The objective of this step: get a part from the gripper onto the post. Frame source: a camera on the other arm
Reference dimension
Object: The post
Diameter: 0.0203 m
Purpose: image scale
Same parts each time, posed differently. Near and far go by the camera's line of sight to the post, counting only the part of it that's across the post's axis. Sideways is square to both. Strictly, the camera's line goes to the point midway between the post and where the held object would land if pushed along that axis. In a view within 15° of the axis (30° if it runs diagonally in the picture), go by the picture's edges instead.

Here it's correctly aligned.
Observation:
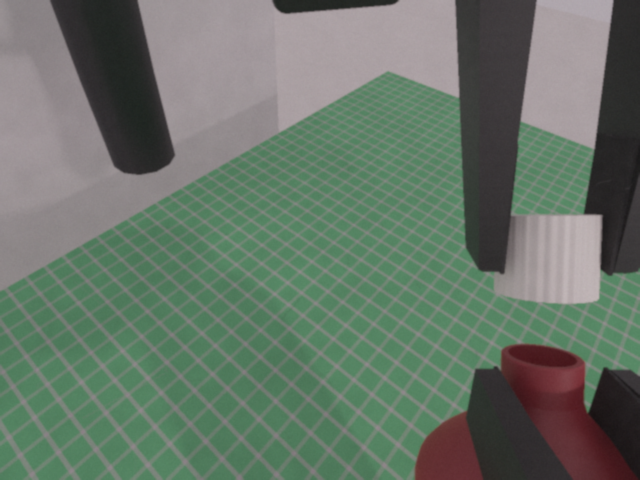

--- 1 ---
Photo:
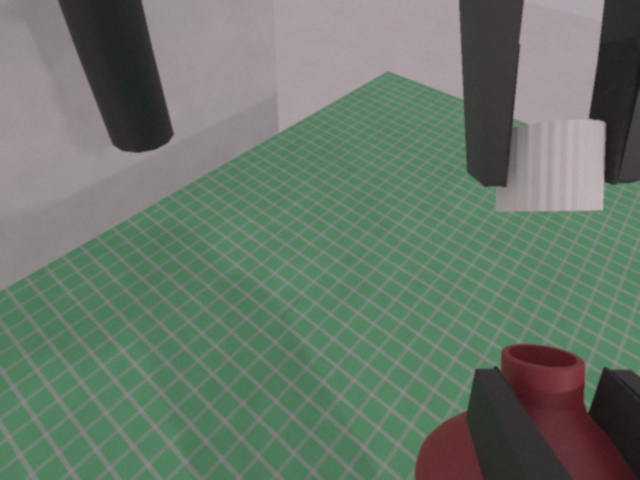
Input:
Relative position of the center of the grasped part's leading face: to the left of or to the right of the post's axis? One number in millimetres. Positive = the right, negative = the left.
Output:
0.1
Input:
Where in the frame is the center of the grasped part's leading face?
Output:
(546, 210)
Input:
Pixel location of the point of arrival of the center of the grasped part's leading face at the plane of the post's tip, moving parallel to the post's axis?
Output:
(541, 355)

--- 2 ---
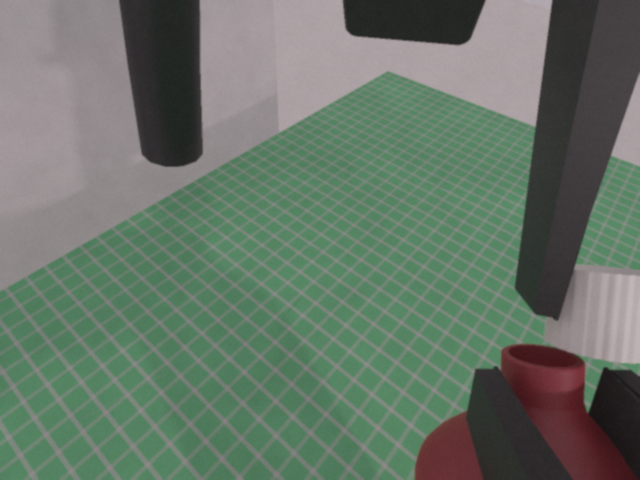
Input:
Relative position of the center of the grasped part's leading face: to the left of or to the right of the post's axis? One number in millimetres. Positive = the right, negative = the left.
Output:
12.5
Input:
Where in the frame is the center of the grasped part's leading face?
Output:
(596, 346)
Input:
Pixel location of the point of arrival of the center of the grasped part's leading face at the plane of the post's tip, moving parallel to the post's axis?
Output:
(595, 356)

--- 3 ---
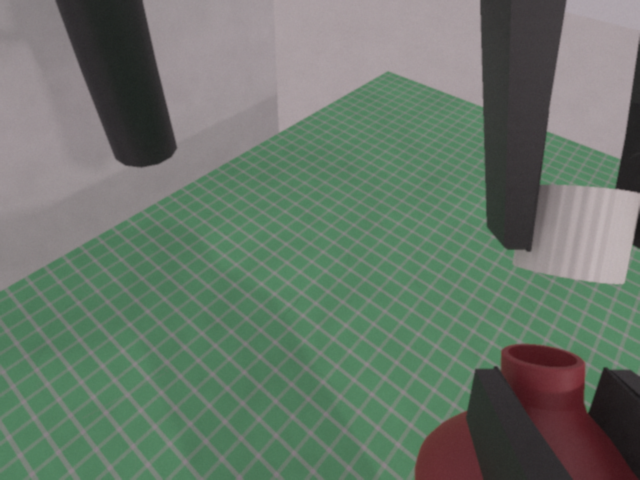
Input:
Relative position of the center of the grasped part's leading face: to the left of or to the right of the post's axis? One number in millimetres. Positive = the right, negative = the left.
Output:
4.7
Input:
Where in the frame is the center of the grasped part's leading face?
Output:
(564, 272)
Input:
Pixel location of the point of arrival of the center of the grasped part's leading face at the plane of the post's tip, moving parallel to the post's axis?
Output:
(561, 362)

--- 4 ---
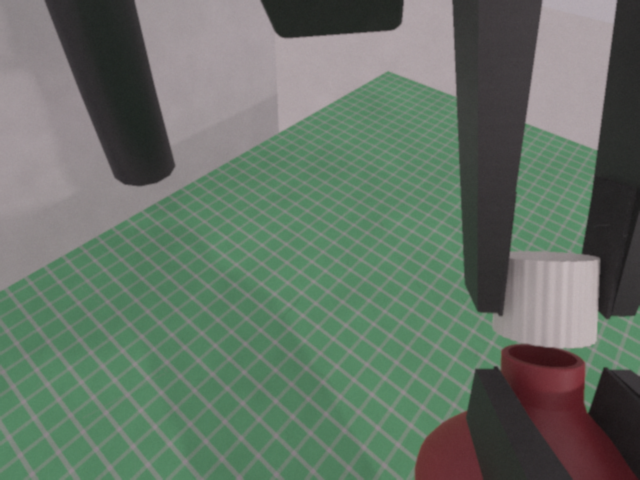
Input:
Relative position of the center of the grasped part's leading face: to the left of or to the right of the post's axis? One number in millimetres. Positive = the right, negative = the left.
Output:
-0.1
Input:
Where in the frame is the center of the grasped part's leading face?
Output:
(541, 332)
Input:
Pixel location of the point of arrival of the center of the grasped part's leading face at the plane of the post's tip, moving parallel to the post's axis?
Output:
(540, 355)

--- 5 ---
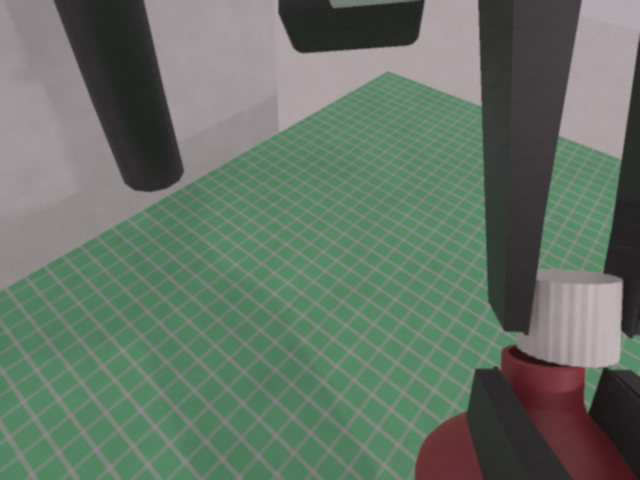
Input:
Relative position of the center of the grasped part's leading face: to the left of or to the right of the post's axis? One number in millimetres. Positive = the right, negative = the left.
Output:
5.6
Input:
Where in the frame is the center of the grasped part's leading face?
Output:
(564, 349)
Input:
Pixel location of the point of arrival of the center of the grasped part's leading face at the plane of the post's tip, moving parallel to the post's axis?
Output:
(564, 350)

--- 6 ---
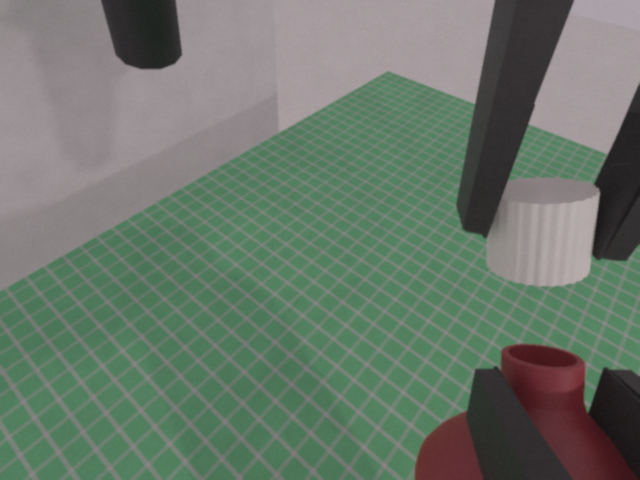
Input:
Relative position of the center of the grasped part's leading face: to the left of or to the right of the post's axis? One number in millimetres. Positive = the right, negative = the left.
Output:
-2.2
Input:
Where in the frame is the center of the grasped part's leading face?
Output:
(535, 264)
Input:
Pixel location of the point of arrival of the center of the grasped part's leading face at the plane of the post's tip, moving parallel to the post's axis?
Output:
(532, 353)

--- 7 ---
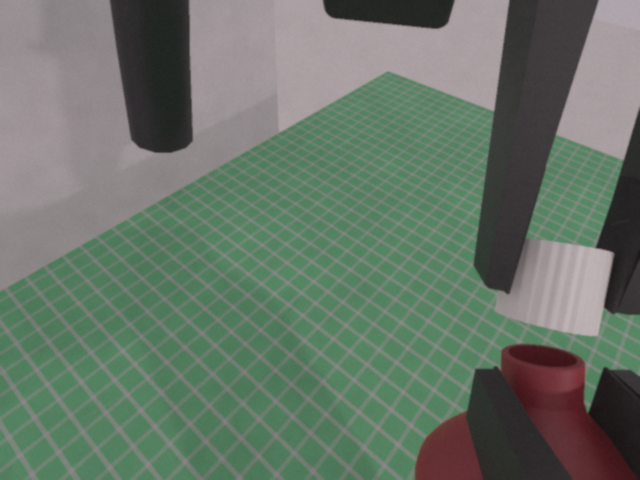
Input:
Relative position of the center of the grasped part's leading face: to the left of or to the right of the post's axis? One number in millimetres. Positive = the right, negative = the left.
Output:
0.2
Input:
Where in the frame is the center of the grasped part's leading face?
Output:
(543, 321)
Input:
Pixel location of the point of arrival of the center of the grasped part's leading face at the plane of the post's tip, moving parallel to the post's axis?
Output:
(542, 355)
